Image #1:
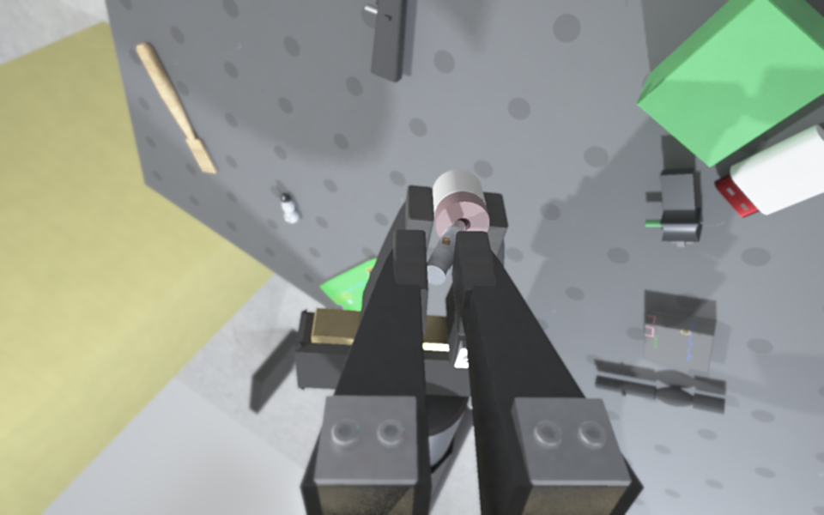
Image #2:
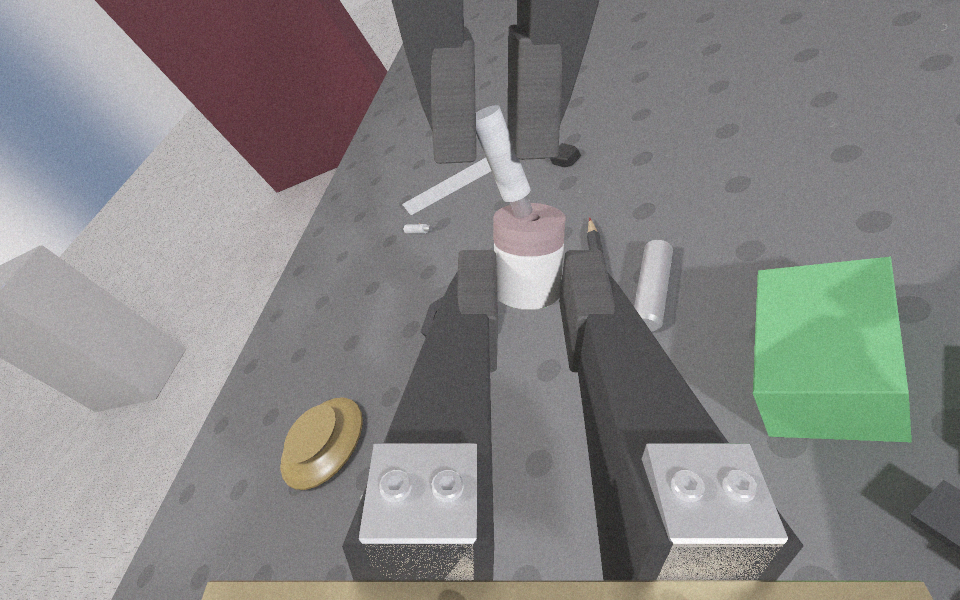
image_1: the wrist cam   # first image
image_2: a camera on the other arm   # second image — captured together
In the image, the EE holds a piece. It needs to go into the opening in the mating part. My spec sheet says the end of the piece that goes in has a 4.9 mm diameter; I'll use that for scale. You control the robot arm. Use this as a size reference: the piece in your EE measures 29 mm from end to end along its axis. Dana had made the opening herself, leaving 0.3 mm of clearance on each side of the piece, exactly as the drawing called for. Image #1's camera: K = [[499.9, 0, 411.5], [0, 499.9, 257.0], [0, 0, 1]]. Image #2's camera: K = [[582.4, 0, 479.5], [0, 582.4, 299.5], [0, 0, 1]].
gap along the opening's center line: 1.0 mm
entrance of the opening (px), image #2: (529, 216)
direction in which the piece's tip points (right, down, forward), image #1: [0.34, -0.59, 0.73]
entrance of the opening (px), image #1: (462, 224)
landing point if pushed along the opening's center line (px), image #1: (458, 224)
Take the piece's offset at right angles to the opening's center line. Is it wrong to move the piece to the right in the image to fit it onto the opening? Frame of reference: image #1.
No
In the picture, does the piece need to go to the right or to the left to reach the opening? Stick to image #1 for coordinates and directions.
It needs to go to the right.
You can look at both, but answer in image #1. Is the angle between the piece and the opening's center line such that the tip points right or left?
right
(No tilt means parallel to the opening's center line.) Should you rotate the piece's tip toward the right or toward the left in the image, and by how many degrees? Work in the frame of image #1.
Toward the left, 20°
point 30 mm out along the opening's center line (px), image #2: (532, 100)
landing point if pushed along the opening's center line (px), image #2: (524, 216)
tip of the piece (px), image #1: (459, 225)
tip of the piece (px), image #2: (524, 213)
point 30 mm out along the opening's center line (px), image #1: (471, 280)
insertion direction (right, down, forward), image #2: [0.02, 0.85, 0.53]
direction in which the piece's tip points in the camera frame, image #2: [0.37, 0.76, 0.53]
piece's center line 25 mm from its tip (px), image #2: (490, 126)
